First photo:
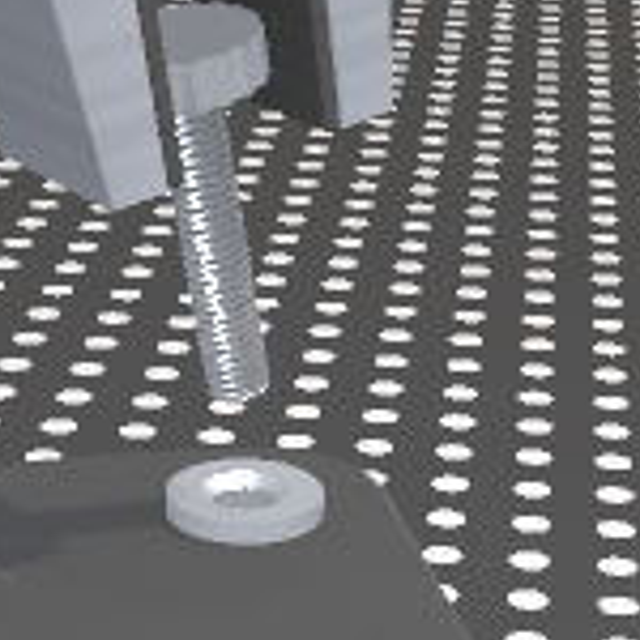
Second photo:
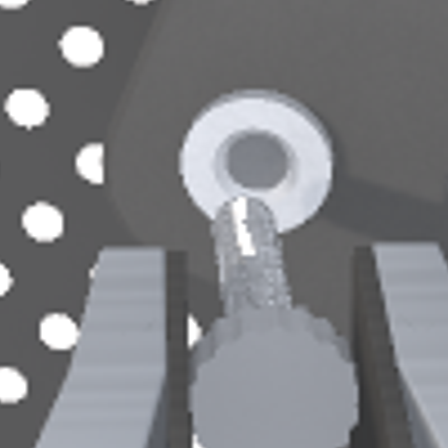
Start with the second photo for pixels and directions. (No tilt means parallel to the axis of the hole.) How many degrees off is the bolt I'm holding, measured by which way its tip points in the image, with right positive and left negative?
-11°
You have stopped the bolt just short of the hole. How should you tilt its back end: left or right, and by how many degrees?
Left, 11°
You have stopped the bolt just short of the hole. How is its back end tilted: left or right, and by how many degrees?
Right, 11°
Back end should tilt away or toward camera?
away
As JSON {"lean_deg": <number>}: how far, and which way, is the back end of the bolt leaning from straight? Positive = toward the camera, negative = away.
{"lean_deg": 3}
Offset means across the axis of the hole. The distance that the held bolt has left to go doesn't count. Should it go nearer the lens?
Yes
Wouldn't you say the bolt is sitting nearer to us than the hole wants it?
No
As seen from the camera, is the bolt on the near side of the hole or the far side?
far
